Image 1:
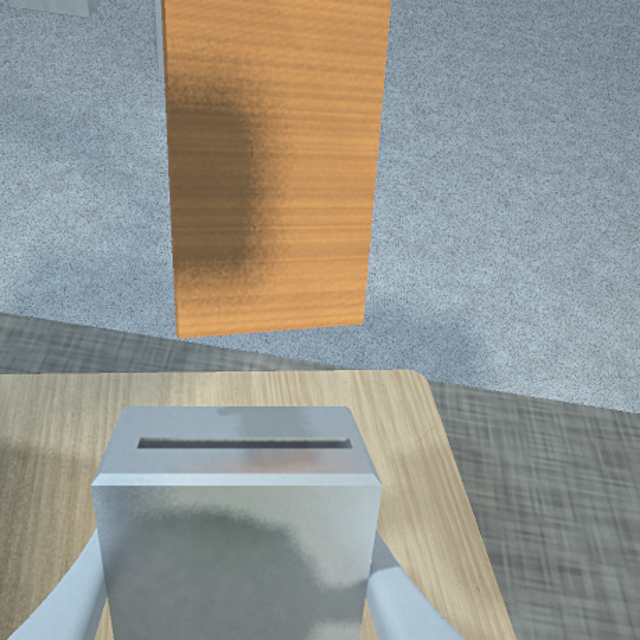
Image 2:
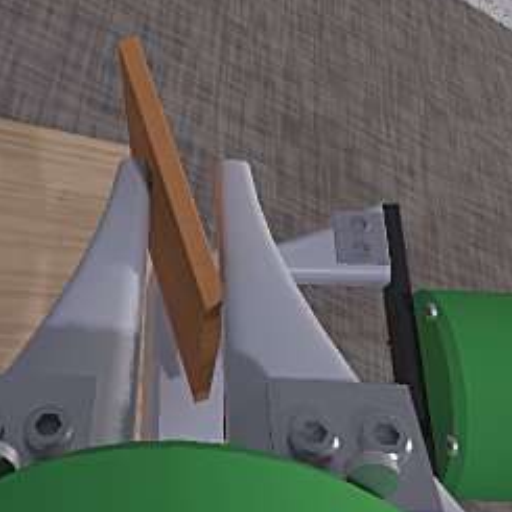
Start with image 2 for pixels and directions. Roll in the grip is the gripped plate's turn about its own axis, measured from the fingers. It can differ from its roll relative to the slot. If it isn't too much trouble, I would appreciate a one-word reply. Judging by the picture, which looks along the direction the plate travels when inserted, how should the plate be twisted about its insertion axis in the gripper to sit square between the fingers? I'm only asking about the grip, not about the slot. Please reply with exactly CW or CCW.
CW
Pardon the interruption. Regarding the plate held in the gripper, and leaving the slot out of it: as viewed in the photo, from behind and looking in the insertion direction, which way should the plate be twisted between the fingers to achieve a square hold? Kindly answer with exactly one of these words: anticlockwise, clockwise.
clockwise
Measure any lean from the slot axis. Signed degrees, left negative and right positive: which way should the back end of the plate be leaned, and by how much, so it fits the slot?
+6°
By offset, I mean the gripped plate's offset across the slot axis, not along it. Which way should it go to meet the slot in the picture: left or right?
Right
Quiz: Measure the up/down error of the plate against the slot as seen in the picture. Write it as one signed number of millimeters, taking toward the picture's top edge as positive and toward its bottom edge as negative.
+7 mm
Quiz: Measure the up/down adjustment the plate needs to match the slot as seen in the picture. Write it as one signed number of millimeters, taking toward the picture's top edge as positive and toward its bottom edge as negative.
-7 mm
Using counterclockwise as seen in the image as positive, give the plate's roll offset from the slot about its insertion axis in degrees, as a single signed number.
19
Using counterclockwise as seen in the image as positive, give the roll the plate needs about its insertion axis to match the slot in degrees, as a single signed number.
-19
